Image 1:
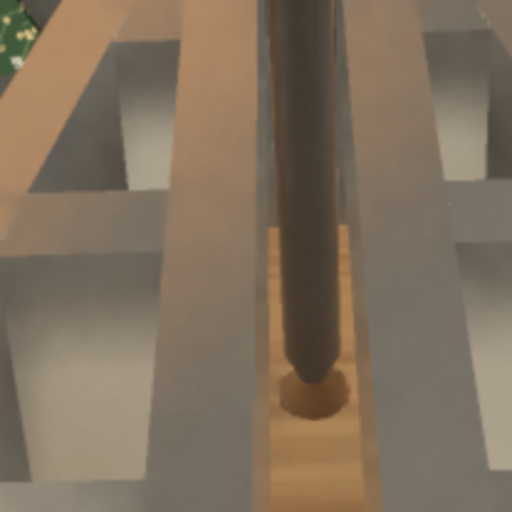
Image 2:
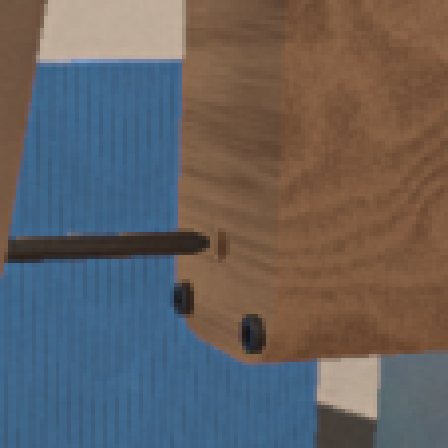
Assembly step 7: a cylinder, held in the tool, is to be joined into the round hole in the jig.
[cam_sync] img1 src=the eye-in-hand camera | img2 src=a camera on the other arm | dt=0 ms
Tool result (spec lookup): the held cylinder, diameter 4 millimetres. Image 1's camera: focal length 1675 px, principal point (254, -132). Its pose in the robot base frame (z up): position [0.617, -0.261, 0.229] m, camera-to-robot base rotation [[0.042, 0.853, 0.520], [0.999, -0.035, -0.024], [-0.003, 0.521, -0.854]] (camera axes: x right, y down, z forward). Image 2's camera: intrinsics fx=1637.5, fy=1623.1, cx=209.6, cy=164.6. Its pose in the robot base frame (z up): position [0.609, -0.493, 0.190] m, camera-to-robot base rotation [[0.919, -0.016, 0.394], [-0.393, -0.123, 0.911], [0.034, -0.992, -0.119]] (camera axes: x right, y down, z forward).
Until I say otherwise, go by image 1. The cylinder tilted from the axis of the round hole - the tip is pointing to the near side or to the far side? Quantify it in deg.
0 degrees
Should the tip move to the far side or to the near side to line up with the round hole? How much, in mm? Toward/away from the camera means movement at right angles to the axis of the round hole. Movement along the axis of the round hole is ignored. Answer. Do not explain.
far side, 0.5 mm
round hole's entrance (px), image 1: (313, 390)
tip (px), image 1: (313, 372)
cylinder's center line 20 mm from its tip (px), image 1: (305, 155)
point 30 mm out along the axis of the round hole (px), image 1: (301, 57)
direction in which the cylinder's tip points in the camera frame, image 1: [0.04, 0.86, 0.52]
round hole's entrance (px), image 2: (220, 244)
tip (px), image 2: (207, 242)
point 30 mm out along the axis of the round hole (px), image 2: (37, 251)
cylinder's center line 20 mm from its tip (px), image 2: (85, 247)
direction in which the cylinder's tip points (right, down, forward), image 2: [0.92, -0.02, 0.39]
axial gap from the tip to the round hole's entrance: 2.4 mm
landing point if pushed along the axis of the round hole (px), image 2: (220, 241)
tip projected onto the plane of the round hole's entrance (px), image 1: (313, 396)
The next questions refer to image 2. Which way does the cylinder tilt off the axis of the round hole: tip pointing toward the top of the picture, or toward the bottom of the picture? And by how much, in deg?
0 degrees
